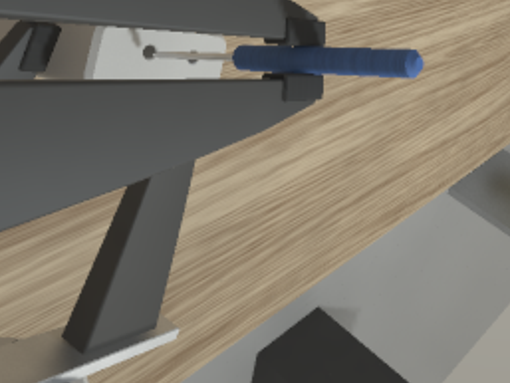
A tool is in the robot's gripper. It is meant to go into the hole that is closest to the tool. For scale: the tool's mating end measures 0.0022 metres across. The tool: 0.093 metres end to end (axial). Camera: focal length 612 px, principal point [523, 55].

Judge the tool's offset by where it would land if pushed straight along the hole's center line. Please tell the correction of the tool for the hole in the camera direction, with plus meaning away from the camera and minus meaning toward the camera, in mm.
+3 mm
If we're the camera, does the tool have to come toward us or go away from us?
away from us
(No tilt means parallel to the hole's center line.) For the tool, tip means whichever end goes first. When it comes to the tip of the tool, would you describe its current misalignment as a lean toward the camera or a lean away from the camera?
Away
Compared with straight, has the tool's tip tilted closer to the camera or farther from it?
Farther from the camera.
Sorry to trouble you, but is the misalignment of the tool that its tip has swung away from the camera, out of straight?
Yes
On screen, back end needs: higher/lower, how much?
Lower, 8°
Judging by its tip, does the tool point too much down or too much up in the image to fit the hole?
down
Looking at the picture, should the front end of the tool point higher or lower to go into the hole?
higher
